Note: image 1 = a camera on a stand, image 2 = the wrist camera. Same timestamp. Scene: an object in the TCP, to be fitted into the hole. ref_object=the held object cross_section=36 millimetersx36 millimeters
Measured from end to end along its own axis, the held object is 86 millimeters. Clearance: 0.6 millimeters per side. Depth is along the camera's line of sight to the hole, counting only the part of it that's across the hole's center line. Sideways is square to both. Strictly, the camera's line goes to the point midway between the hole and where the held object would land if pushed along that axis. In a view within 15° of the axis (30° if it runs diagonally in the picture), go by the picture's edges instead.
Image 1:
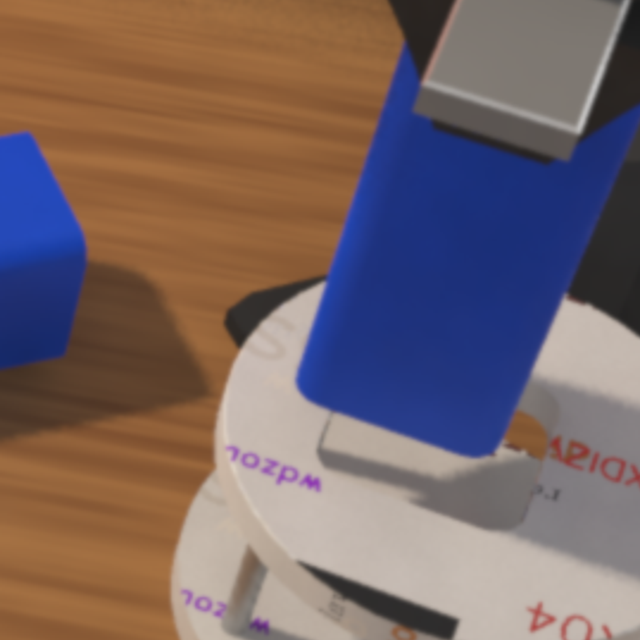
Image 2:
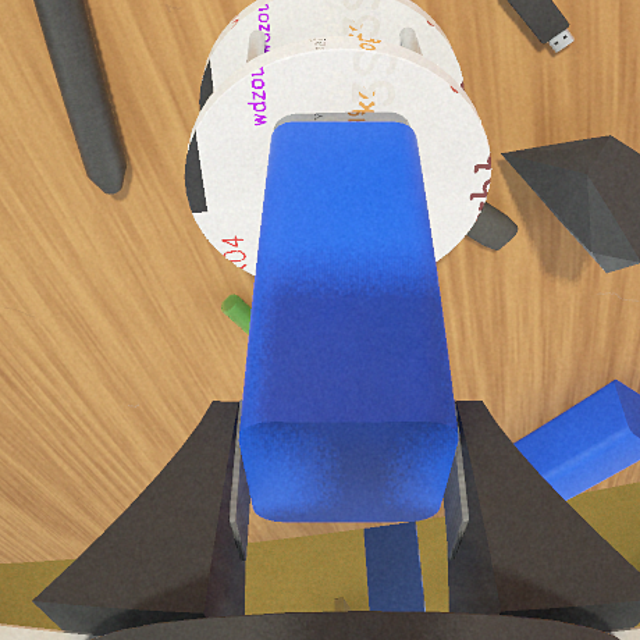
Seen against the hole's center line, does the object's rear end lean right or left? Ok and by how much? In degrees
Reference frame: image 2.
left, 3°
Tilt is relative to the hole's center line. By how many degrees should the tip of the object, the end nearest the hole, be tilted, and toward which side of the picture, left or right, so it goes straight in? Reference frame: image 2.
3° to the left
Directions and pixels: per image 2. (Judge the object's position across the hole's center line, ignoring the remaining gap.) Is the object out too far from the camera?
No
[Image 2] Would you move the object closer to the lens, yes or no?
No
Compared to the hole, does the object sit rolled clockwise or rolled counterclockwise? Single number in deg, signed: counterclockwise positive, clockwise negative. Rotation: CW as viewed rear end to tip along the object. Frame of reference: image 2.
0
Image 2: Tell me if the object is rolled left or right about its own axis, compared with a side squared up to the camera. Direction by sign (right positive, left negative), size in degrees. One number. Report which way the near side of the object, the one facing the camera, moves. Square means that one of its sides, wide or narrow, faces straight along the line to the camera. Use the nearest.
1
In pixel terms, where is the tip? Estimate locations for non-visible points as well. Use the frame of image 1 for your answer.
x=417, y=356
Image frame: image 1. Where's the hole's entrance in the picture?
x=439, y=430
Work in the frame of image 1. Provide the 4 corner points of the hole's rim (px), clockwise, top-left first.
x=366, y=325, x=567, y=394, x=517, y=541, x=308, y=467
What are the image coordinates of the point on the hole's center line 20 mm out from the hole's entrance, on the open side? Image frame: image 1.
x=469, y=356
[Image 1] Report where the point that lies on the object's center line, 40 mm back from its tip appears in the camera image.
x=476, y=201
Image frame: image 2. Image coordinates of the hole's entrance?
x=341, y=168
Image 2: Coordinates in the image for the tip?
x=343, y=180
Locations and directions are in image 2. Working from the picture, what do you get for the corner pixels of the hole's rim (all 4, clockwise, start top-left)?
x=271, y=114, x=412, y=111, x=403, y=217, x=278, y=220
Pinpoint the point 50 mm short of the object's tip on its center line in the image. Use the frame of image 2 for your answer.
x=345, y=326
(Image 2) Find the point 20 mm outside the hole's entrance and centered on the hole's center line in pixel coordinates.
x=345, y=213
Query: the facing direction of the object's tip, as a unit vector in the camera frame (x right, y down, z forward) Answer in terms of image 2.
[0.00, -0.78, 0.62]
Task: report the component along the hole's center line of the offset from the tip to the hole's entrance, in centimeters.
1.6 cm
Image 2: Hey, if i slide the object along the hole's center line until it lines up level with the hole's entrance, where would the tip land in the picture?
x=340, y=145
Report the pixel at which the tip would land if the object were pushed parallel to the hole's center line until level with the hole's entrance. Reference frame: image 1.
x=394, y=417
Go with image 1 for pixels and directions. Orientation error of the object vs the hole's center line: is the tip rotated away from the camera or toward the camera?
away
